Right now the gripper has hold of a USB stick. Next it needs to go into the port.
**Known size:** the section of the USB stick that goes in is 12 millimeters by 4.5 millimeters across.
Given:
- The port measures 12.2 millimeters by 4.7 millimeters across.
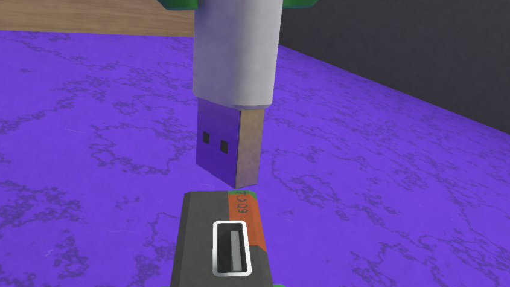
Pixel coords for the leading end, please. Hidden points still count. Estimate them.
(224, 174)
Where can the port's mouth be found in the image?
(230, 245)
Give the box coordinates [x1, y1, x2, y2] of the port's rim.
[216, 222, 247, 273]
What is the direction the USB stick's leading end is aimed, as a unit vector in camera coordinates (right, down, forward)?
[-0.06, 0.94, 0.33]
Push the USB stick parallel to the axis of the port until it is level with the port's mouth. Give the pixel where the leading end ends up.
(225, 230)
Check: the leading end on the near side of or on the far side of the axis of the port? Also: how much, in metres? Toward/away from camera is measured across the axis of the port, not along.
0.004 m to the far side
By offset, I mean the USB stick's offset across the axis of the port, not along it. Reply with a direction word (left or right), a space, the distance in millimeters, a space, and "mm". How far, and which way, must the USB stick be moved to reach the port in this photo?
right 1 mm
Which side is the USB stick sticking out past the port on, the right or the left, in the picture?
left
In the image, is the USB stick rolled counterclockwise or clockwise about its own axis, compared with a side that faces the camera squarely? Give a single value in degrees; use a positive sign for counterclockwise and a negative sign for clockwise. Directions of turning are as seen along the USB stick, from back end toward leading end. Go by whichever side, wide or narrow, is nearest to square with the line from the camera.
35
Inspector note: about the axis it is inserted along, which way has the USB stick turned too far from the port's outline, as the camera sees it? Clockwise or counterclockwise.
counterclockwise
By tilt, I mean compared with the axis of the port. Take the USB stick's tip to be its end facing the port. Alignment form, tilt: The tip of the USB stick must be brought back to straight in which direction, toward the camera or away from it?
The tip must be brought back 8° away from the camera.
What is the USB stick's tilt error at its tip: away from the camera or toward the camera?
The tip is off by 8° toward the camera.
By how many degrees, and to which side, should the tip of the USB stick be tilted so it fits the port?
4° to the right
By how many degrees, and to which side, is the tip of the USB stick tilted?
4° to the left
